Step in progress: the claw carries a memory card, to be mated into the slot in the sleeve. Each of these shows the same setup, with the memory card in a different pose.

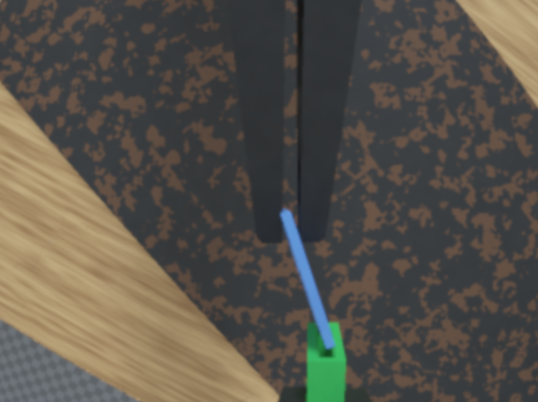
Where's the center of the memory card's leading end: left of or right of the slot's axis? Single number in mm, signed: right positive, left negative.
0

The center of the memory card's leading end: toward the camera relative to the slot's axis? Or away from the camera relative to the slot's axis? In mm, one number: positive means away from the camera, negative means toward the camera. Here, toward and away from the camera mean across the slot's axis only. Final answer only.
0
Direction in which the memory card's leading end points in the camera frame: [0.32, 0.91, 0.27]

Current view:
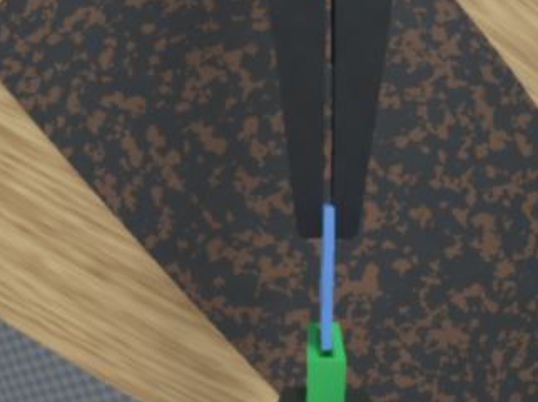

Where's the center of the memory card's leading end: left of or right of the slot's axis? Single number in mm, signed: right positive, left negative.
0

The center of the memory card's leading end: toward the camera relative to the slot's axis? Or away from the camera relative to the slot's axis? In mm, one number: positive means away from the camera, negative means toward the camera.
0

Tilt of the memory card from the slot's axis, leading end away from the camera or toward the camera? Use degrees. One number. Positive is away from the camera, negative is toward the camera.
0
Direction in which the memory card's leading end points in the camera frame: [-0.01, 0.96, 0.29]

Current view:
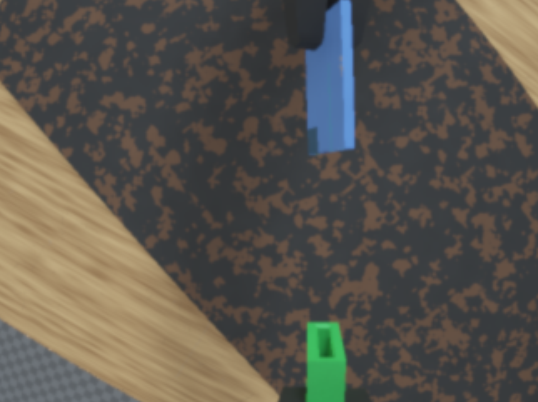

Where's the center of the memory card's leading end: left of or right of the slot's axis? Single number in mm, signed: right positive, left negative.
0

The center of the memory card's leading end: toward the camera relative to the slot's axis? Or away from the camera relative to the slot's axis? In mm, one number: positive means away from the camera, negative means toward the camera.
-6

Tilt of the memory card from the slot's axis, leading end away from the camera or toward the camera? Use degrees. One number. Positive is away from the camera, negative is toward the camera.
0
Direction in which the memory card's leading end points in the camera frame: [0.02, 0.96, 0.29]

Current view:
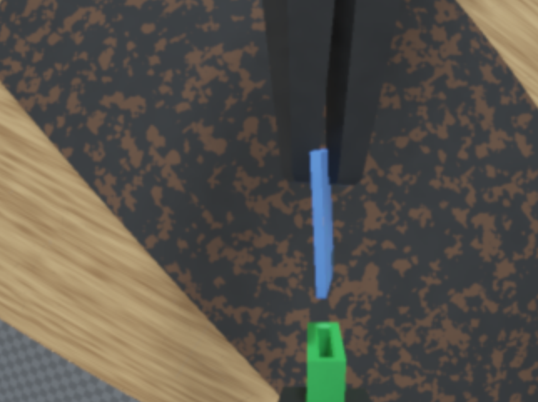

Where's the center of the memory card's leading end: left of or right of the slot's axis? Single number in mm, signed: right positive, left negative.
0

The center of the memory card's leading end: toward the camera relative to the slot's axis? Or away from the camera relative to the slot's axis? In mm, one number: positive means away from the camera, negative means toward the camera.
0

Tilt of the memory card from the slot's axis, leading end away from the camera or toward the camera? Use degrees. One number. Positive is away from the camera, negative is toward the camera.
5
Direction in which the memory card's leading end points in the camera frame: [0.05, 0.93, 0.36]

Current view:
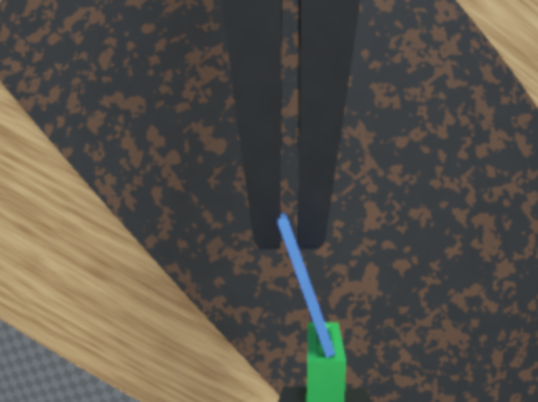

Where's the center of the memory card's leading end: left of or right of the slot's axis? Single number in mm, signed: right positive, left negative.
0

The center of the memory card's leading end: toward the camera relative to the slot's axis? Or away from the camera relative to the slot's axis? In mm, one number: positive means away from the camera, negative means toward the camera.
-2

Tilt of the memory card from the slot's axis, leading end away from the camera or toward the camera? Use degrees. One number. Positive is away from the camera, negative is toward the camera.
2
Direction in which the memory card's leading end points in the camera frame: [0.33, 0.90, 0.28]

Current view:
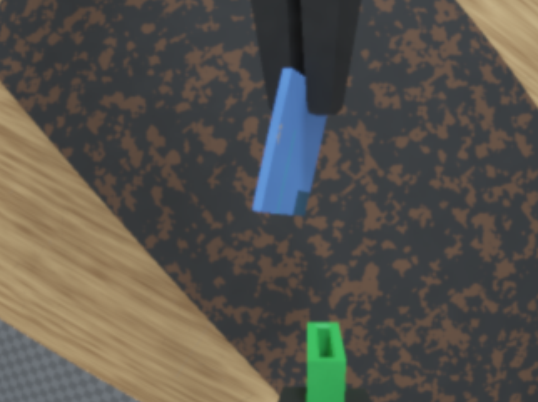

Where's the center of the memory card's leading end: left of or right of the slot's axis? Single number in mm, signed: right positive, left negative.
-11

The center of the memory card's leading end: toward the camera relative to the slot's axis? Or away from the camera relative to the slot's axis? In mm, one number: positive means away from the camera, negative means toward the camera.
-1

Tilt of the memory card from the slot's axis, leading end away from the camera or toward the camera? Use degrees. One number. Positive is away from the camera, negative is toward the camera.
-1
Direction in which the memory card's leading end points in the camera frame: [-0.21, 0.94, 0.27]
